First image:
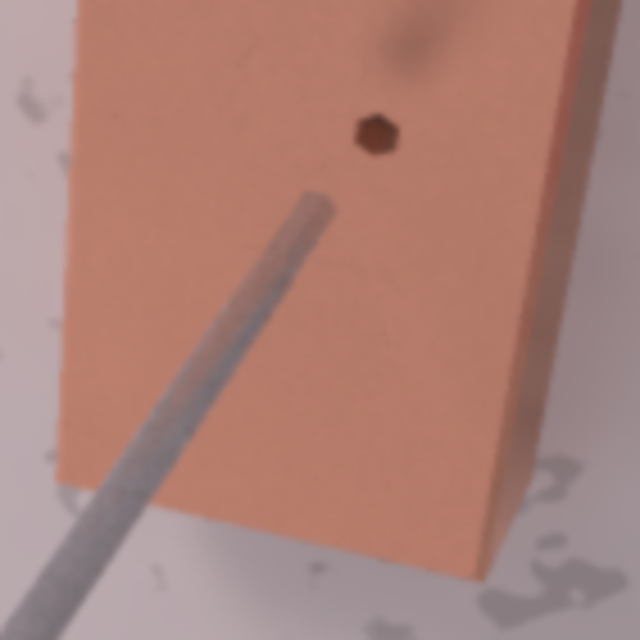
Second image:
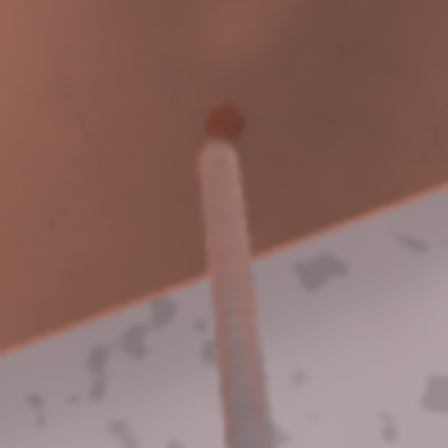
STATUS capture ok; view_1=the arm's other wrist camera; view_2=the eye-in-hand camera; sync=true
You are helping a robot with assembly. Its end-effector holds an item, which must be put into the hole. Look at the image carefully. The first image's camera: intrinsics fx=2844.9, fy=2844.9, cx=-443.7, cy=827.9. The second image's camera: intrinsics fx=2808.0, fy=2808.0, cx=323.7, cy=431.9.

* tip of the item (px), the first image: (316,208)
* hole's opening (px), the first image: (376,135)
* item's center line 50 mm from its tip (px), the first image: (66,581)
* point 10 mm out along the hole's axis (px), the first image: (336,204)
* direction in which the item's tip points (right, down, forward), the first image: [0.47, -0.59, 0.66]
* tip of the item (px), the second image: (217,156)
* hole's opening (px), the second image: (225,123)
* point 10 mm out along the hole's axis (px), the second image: (221,163)
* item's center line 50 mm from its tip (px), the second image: (244,391)
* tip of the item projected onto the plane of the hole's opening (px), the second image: (221,112)
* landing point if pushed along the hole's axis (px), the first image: (362,131)
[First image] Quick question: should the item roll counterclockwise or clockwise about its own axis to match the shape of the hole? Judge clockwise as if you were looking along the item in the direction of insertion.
counterclockwise
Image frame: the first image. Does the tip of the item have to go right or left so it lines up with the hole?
right
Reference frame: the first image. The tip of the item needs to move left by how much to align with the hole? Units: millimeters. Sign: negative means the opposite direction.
-1.0
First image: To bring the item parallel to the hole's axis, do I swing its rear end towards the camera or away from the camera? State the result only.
away
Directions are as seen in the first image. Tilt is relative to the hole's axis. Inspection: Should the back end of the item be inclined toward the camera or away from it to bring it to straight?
The back end should be inclined 4° away from the camera.
